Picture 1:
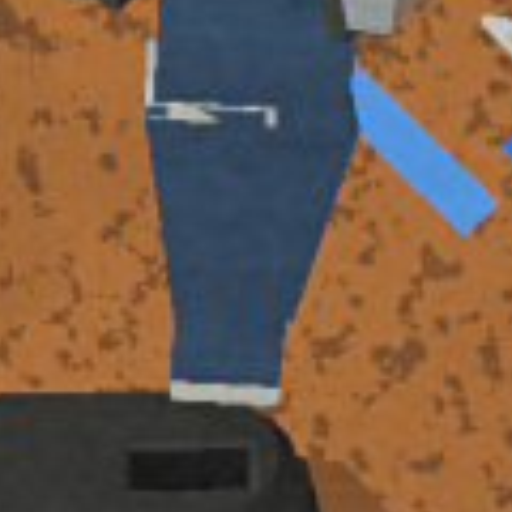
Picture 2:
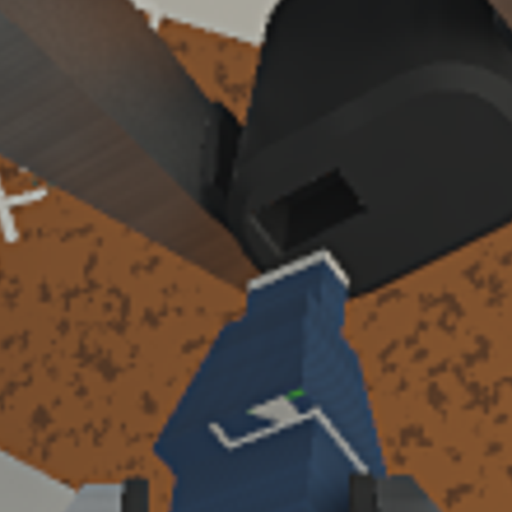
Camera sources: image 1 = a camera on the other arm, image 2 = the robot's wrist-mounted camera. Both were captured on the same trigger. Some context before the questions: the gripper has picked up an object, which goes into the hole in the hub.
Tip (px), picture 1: [223, 389]
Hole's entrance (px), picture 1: [192, 465]
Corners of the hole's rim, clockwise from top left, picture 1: [130, 446], [250, 444], [255, 485], [131, 487]
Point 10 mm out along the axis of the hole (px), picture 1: [194, 360]
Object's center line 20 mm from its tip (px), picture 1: [242, 156]
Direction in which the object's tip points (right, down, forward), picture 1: [-0.05, 0.90, 0.43]
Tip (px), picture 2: [299, 278]
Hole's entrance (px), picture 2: [308, 214]
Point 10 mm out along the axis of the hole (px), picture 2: [299, 274]
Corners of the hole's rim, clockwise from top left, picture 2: [251, 217], [335, 172], [365, 212], [282, 255]
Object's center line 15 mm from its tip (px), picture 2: [284, 388]
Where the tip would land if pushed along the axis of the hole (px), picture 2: [303, 248]
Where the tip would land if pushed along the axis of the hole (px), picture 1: [221, 442]

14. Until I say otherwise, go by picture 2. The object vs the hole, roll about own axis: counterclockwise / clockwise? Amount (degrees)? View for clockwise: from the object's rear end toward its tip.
2.9° clockwise

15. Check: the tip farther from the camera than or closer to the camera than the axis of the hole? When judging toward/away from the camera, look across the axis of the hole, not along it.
Farther

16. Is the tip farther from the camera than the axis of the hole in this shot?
Yes

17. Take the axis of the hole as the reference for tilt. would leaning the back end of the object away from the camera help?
no

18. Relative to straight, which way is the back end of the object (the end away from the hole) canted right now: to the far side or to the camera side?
Far side

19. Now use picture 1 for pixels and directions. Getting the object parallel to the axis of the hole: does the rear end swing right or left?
Left

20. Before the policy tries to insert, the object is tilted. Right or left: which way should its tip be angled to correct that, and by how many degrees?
Right, 2.6 degrees

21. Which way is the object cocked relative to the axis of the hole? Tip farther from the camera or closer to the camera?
Closer

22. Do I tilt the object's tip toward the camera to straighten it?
No.
